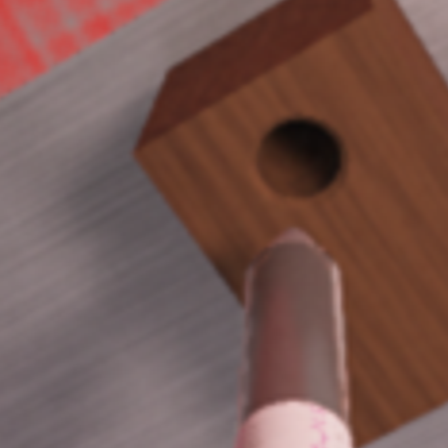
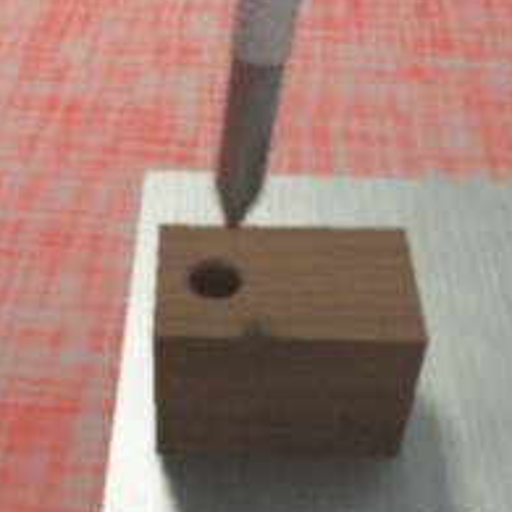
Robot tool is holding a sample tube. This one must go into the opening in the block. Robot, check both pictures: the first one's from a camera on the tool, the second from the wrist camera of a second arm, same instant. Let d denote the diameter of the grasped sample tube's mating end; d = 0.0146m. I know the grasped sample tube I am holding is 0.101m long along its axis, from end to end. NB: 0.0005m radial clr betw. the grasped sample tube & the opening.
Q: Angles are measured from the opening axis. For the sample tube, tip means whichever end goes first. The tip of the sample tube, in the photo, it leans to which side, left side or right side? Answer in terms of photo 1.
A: left
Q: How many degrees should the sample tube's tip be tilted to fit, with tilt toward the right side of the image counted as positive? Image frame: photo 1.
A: 2°
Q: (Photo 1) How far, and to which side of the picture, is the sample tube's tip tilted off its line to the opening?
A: 2° to the left
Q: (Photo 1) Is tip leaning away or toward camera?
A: toward
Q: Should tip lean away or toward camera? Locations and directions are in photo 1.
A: away
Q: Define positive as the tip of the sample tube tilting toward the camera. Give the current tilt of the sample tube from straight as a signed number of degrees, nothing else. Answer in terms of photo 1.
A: 5
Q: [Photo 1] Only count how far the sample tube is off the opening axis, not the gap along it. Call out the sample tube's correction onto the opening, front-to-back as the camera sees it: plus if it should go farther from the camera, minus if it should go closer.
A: -5.0 mm
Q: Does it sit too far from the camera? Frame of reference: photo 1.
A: Yes.
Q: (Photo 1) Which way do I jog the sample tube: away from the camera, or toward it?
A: toward
